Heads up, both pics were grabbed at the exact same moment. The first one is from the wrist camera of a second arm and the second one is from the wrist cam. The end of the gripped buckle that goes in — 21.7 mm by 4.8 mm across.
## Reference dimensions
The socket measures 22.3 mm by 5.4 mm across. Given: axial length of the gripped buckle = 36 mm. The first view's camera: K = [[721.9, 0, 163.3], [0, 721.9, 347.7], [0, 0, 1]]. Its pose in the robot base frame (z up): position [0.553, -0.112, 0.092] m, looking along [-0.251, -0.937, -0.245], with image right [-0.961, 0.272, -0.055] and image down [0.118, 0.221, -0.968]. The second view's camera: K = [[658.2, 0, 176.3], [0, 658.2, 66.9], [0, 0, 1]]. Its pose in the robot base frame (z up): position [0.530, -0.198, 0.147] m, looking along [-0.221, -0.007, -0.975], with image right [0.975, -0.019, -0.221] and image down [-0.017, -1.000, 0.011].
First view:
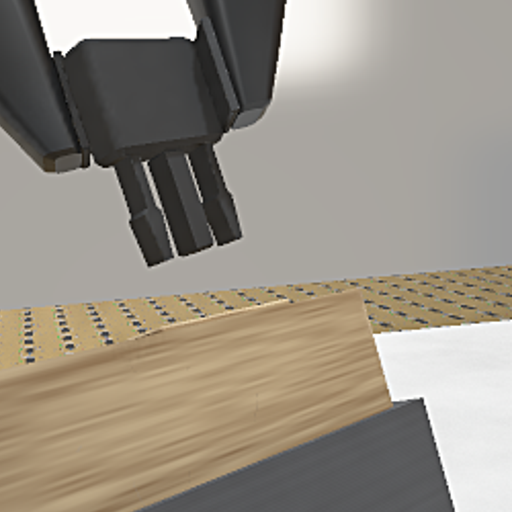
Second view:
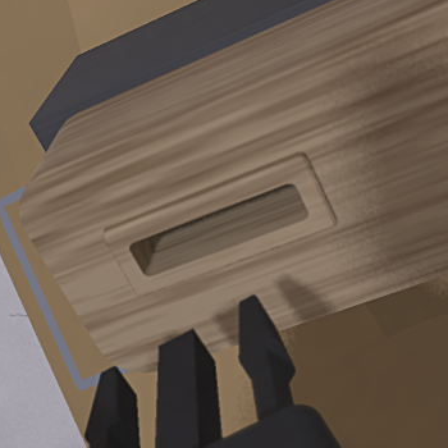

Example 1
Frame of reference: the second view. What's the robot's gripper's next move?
Swing the gripped buckle's back end 4 degrees to the left and 5 degrees away from the viewer, pivoting on its tip. Roll it 4 degrees clockwise, as seen from its back end. Move the gripped buckle 2.6 mm to the right and 7.6 mm toward the viewer. Then guide it straight in.
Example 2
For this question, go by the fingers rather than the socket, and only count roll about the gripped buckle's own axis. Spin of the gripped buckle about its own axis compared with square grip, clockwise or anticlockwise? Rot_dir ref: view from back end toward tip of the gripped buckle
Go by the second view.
anticlockwise
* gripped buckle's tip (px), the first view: [197, 252]
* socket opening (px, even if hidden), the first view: [209, 318]
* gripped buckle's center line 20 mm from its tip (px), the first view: [159, 138]
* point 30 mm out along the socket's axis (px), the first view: [159, 138]
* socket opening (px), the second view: [216, 231]
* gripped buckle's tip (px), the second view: [186, 350]
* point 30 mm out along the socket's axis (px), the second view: [209, 444]
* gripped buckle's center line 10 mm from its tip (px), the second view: [189, 420]
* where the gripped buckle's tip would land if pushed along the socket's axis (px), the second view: [192, 281]
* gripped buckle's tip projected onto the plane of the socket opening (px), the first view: [215, 319]
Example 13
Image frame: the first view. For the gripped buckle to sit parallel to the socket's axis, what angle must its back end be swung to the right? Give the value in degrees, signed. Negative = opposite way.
+3
